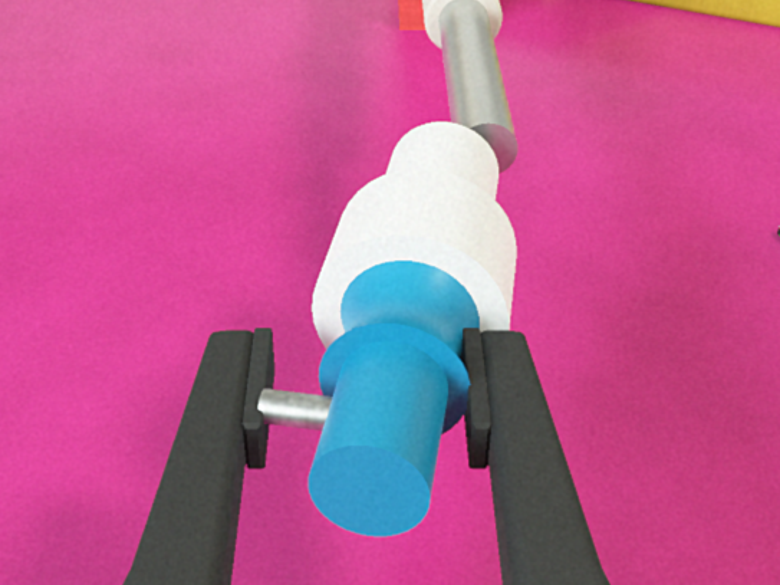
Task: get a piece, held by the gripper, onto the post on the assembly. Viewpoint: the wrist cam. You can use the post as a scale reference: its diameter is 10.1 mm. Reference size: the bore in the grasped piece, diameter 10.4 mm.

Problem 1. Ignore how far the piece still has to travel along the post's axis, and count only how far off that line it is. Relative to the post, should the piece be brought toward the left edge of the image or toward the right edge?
It should be brought toward the right edge.
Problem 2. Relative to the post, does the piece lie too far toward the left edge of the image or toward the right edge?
It lies too far toward the left edge.
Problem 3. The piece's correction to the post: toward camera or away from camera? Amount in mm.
Toward camera, 0.7 mm.
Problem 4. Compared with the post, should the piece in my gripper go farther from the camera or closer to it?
It should go closer to the camera.
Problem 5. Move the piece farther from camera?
No
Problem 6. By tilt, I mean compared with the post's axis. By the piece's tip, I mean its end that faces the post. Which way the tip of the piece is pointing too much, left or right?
It points too much to the right.
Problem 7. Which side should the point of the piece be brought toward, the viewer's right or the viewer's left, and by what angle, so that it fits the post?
The viewer's left, 9°
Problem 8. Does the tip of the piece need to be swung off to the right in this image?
No.
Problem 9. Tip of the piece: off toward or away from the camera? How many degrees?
Away, 5°
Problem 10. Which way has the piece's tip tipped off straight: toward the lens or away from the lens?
Away from the lens, by 5°.
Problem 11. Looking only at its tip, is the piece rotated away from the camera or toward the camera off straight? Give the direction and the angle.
Away from the camera, 5°
